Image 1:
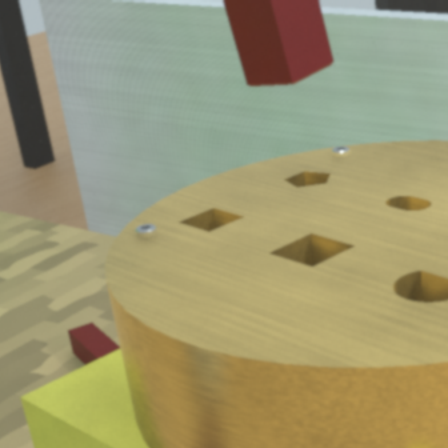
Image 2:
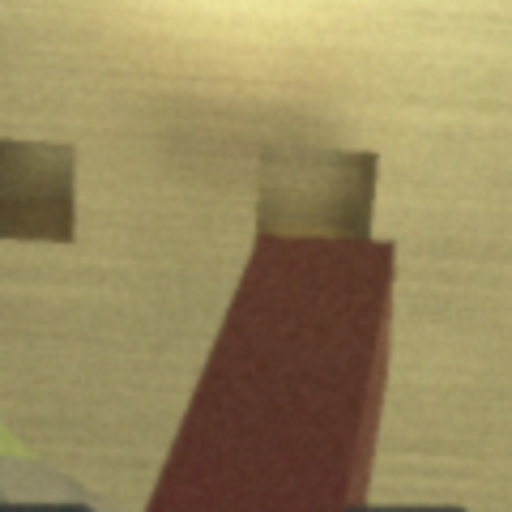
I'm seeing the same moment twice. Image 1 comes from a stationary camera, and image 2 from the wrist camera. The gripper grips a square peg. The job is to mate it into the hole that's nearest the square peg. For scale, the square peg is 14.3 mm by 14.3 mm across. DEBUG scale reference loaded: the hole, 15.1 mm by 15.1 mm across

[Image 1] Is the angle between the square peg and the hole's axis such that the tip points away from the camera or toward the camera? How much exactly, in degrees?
toward, 2°
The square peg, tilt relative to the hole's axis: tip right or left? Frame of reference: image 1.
right
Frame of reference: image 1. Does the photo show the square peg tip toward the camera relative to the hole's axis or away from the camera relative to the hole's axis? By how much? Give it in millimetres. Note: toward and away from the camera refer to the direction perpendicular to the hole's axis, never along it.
toward, 0.1 mm
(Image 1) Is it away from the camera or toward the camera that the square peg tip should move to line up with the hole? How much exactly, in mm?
away, 0.1 mm
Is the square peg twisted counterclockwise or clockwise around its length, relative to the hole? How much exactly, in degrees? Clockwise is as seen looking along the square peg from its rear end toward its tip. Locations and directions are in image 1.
counterclockwise, 3°
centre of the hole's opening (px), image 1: [311, 249]
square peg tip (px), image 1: [291, 76]
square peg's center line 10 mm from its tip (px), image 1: [279, 30]
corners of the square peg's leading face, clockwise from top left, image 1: [251, 86], [289, 67], [331, 65], [293, 84]
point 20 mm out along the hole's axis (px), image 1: [304, 170]
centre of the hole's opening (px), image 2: [315, 209]
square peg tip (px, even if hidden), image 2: [325, 302]
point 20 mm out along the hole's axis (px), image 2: [321, 246]
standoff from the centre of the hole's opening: 42.0 mm
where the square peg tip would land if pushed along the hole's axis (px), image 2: [311, 214]
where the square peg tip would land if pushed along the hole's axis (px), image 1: [308, 250]
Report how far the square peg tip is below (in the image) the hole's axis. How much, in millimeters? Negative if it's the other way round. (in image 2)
0.6
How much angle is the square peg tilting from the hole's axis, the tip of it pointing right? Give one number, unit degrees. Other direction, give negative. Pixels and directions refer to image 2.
8
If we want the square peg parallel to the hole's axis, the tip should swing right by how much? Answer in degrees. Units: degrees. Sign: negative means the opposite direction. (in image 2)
-8
